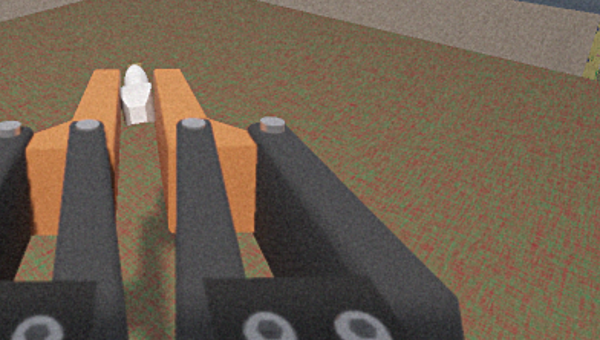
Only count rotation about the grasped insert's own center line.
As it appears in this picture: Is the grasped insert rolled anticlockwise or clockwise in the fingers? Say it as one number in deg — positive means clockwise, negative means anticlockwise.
-9

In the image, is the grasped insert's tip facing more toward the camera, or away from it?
Away

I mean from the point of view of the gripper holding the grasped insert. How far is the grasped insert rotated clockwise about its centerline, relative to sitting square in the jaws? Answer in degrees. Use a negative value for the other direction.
-9

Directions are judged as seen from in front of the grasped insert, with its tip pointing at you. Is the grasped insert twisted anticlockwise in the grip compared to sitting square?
No
